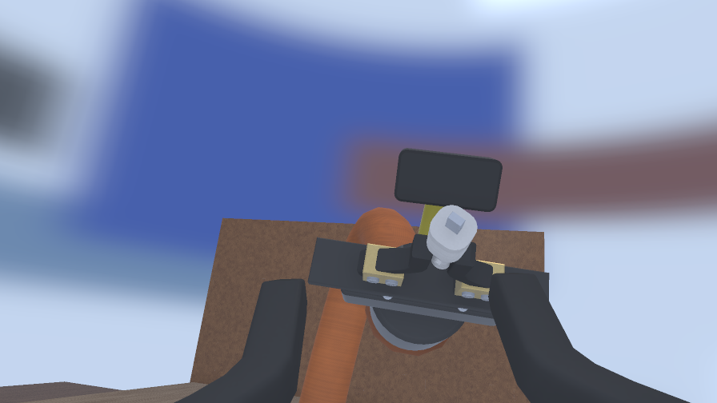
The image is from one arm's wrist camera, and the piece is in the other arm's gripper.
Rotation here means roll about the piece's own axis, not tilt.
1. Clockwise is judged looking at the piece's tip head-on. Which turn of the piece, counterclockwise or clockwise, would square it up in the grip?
Counterclockwise
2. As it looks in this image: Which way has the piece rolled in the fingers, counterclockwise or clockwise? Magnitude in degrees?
Clockwise, 30°
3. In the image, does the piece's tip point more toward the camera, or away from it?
Toward
